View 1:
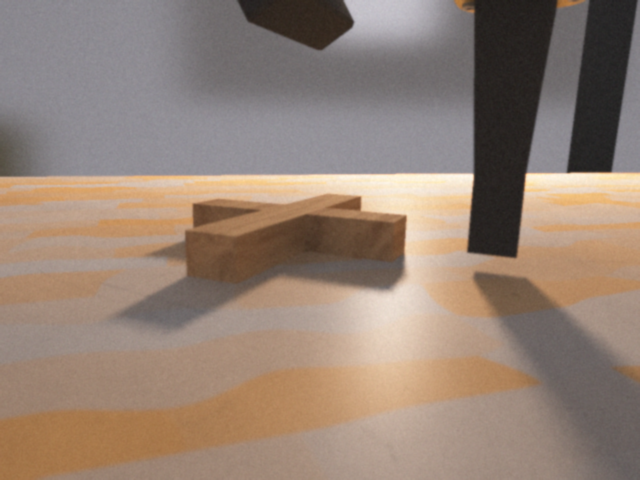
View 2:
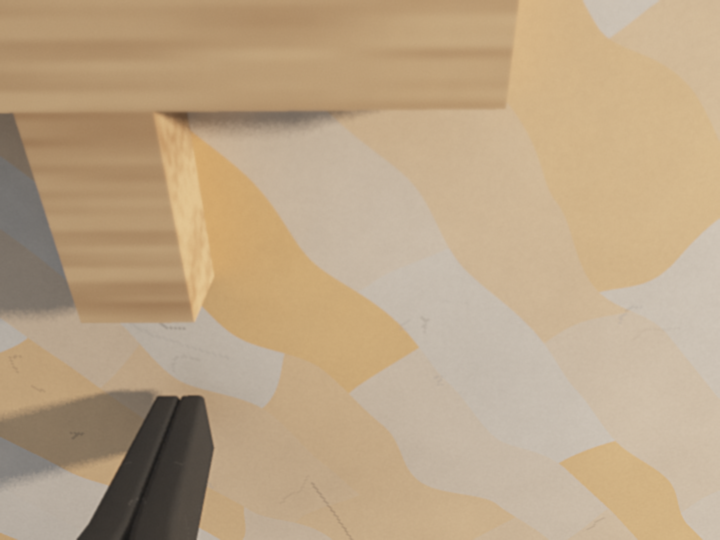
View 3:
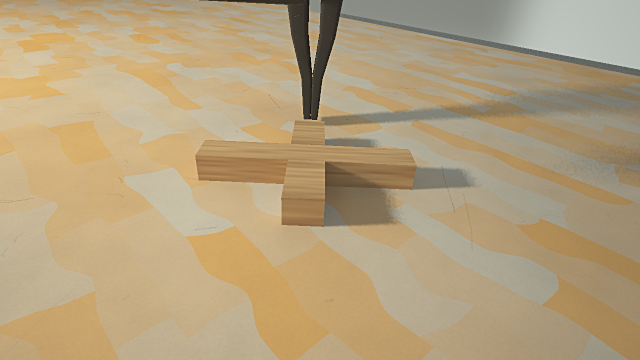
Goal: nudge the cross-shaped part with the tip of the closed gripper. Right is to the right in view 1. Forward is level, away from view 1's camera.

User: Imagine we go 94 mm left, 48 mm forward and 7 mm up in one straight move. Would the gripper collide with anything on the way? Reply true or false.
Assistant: true
